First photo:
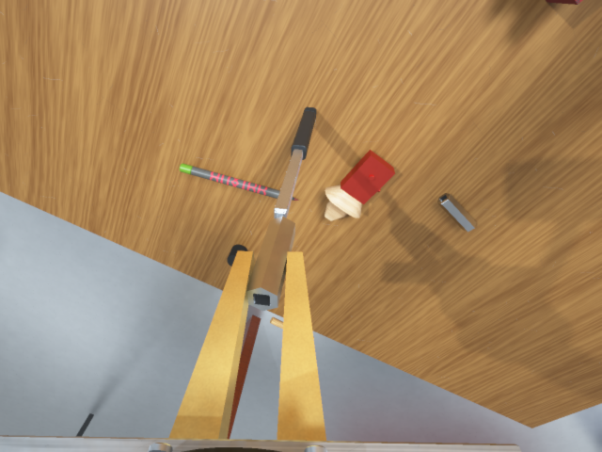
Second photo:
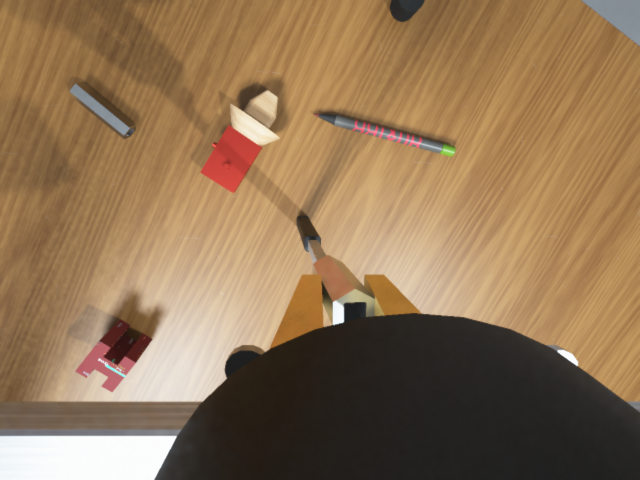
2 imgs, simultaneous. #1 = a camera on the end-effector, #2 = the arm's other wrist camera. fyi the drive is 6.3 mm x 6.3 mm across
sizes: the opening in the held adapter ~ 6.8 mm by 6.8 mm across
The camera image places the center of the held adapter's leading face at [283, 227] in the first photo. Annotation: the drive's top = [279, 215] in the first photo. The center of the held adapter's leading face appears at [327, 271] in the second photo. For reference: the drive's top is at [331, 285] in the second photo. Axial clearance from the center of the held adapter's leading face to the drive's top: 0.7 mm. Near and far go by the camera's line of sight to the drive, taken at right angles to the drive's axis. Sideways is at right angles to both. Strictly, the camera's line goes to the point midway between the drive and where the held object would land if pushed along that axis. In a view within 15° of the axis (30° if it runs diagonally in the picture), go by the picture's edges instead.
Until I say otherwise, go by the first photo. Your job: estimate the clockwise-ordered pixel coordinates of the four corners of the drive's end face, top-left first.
[274, 211], [285, 212], [284, 220], [274, 219]
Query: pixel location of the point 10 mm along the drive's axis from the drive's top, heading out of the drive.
[276, 227]
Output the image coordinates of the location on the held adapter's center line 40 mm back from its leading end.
[265, 287]
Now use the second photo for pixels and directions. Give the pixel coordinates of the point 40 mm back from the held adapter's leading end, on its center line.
[349, 305]
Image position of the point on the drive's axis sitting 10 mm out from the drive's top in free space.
[335, 293]
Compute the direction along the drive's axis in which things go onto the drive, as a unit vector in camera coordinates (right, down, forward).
[-0.11, -0.22, 0.97]
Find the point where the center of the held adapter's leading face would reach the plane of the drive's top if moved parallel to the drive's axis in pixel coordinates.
[327, 271]
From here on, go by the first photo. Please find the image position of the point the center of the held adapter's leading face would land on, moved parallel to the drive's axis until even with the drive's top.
[283, 226]
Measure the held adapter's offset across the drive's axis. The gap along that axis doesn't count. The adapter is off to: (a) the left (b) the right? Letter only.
b
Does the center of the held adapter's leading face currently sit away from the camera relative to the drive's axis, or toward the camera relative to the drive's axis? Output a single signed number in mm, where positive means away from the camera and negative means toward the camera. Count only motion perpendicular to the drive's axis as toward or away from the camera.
5.8
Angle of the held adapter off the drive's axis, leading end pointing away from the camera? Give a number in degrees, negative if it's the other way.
-3
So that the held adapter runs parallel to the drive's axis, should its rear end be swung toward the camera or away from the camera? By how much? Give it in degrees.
toward, 3°
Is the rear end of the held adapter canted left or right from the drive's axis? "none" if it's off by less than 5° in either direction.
none
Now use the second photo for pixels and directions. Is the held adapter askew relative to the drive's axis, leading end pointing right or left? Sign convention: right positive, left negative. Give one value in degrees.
-2
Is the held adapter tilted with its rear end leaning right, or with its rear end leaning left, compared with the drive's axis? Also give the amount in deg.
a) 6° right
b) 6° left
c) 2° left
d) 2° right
d
